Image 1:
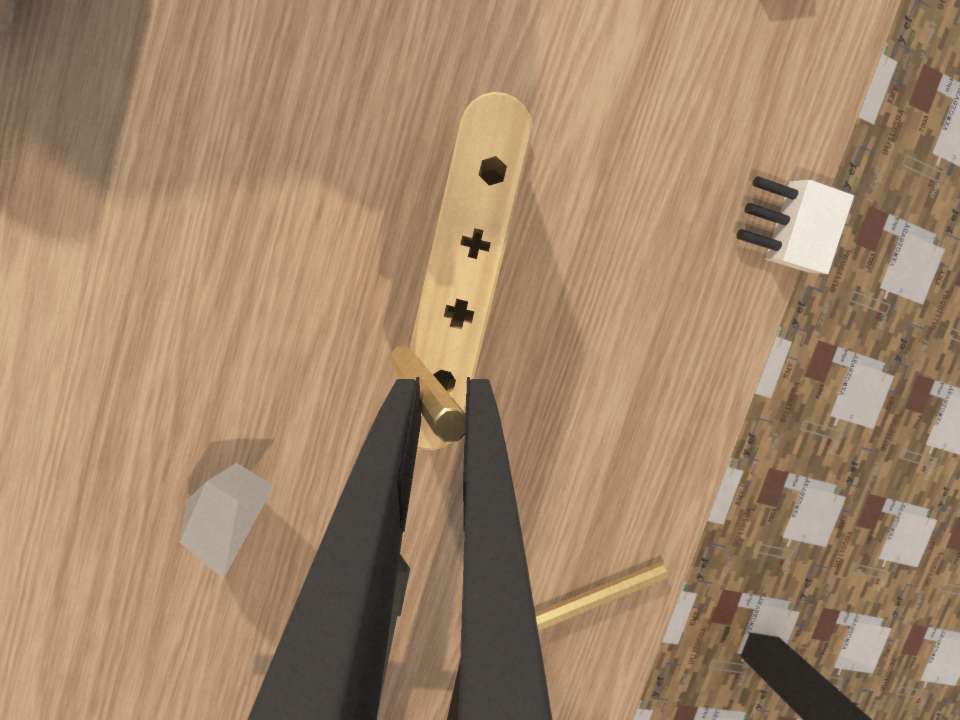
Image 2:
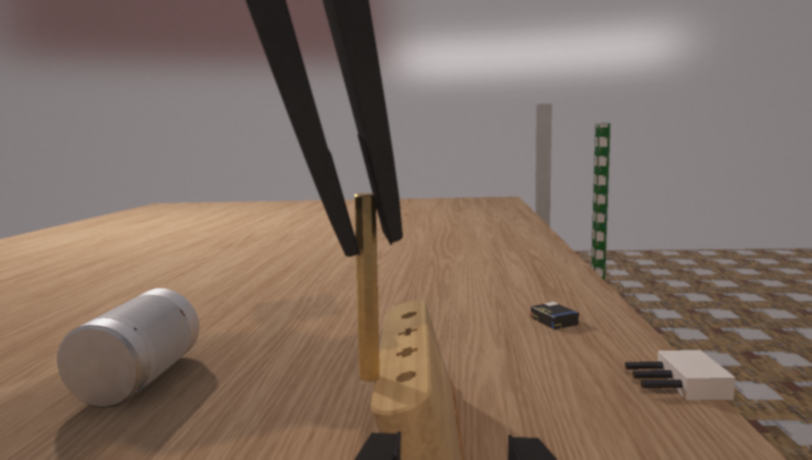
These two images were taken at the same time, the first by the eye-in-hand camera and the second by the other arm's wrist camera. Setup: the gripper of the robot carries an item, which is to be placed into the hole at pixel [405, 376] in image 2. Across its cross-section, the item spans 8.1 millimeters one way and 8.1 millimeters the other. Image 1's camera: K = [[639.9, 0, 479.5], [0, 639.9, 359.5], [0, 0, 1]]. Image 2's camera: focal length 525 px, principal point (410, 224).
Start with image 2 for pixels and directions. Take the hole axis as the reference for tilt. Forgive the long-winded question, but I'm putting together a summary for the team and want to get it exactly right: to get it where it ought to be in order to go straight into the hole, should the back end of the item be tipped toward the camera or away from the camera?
Away
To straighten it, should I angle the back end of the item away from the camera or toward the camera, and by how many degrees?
Away from the camera, 3 degrees
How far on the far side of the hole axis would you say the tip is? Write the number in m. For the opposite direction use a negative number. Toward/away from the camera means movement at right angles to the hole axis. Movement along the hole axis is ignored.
+0.008
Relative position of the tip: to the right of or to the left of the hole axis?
left
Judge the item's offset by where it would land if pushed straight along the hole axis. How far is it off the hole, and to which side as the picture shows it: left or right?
14 mm to the left
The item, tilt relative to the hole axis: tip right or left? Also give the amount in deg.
left, 15 deg
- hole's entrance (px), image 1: (442, 382)
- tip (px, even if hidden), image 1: (402, 357)
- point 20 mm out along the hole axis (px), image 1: (439, 393)
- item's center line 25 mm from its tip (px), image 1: (414, 374)
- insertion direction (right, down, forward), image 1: [0.00, -0.15, 0.99]
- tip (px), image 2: (369, 377)
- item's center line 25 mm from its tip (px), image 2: (368, 319)
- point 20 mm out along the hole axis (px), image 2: (391, 330)
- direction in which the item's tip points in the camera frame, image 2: [0.01, 0.98, 0.17]
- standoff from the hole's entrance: 0.001 m
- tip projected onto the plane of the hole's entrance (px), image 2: (370, 380)
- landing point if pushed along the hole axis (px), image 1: (402, 357)
